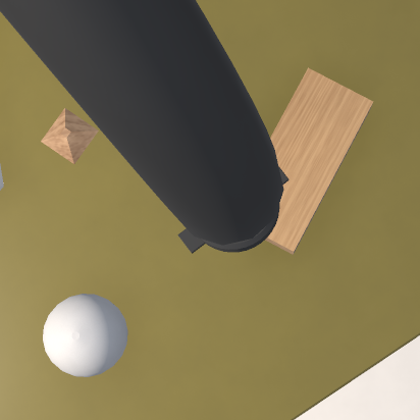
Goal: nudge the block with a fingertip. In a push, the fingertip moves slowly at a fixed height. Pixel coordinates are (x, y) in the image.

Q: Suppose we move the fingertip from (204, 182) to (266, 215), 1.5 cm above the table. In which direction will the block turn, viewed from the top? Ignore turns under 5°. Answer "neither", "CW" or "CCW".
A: CCW
